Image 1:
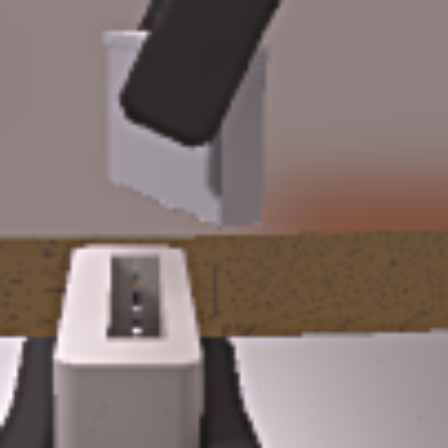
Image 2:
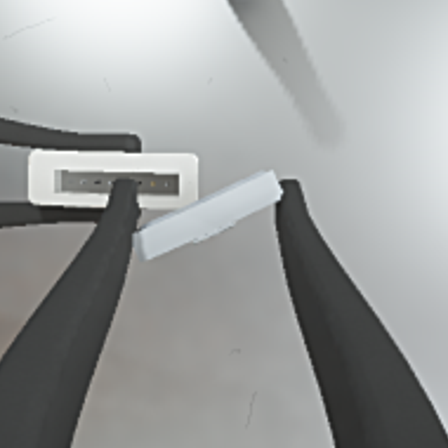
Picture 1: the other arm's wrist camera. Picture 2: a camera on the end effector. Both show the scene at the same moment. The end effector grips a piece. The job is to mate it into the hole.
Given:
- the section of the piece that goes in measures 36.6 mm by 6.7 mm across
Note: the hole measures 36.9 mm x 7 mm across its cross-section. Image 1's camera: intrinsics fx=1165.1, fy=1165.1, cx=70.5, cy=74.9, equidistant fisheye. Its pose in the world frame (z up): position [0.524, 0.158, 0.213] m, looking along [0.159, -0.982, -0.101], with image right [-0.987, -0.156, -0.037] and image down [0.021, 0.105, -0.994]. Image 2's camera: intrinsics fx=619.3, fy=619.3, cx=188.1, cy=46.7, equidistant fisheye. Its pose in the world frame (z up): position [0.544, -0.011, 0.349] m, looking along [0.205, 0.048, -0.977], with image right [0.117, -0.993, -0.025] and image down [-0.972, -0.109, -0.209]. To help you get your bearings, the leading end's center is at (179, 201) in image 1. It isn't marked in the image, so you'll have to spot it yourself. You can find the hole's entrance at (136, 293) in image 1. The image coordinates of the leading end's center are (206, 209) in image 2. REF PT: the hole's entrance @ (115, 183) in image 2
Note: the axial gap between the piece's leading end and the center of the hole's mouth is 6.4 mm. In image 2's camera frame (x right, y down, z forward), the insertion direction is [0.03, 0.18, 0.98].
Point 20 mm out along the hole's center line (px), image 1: (137, 139)
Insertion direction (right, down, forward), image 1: [0.01, 0.99, 0.11]
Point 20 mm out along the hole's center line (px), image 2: (104, 186)
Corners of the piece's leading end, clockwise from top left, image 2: (141, 225), (261, 170), (271, 192), (151, 246)
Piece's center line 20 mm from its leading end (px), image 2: (206, 216)
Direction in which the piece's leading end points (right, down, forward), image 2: [0.03, 0.18, 0.98]
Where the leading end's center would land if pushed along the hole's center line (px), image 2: (206, 207)
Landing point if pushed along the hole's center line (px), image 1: (178, 242)
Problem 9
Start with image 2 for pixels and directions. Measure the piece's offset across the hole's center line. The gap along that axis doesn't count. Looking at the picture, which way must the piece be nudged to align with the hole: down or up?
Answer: Up
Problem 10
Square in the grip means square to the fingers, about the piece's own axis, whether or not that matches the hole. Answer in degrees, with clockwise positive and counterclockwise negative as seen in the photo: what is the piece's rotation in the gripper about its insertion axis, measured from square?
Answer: -25°
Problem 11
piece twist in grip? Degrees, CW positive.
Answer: -25°
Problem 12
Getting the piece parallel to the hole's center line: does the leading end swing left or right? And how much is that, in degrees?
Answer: 0°
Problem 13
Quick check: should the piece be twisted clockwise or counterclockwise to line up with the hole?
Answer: clockwise
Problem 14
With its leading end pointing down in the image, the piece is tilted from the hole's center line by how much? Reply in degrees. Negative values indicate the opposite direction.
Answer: 0
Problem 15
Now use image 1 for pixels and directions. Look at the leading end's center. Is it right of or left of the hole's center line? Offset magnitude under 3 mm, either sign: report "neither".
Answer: Right
